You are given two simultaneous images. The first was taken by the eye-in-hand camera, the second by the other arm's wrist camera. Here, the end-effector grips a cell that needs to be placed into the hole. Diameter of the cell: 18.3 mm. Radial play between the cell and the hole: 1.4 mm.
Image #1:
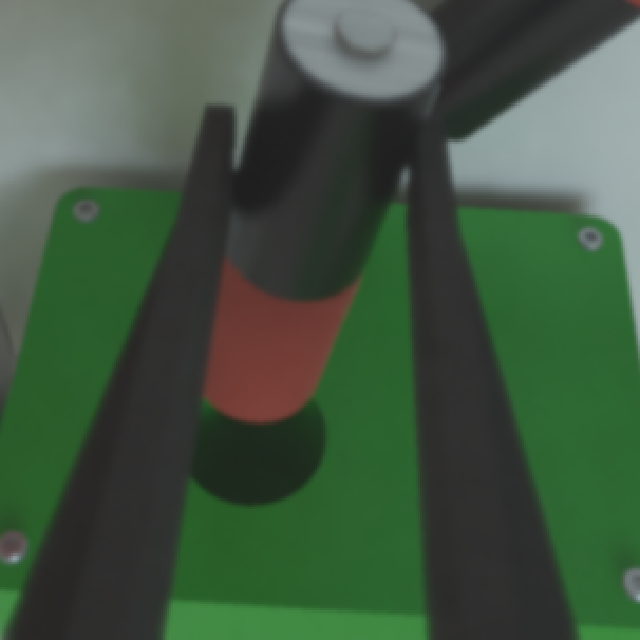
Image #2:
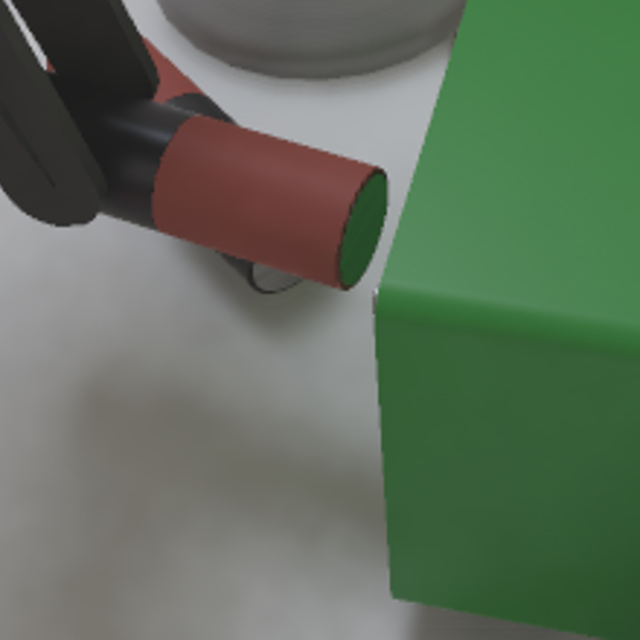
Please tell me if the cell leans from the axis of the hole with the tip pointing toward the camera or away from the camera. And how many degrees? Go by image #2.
toward, 7°

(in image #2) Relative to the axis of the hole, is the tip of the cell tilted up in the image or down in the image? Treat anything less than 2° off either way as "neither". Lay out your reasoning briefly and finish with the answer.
Tip at (365, 229)
30 mm back along its center line: (181, 173)
If it were straight, that would be at (166, 198)
The difference has a component of 27.2 px up in the image
At about 6.85 px/mm, that's 27.2 / 6.85 = 4.0 mm
Its back end leans asin(4.0 / 30) = 8° that way, so its tip points down in the image
Final answer: down

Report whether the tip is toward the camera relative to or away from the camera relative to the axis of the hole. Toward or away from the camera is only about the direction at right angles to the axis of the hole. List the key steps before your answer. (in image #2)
Image #2: tip at (365, 229), hole at (440, 216)
Image #1: tip at (254, 362), hole at (252, 435)
Let g be the gap along the axis, d the offset away from image #2's camera, and s the offset downward in image #2
s ≈ 3.4 mm
In image #2 it looks 10.5 mm out along the axis: 0.99 g - 0.15 d = 10.5
In image #1 it looks 0.3 mm across the axis (right is positive): 0.72 d - 0.7 s = 0.3
Solving: g = 11.2 mm, d = 3.7 mm
Final answer: away
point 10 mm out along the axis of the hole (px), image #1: (252, 399)
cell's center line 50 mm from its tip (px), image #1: (331, 131)
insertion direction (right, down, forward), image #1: [-0.03, 0.70, 0.71]
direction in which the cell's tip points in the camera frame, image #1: [-0.20, 0.68, 0.71]
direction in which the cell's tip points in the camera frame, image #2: [0.92, 0.23, -0.31]
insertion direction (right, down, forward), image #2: [0.98, 0.12, -0.18]
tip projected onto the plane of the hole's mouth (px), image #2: (441, 241)
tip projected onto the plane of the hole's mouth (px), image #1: (254, 403)
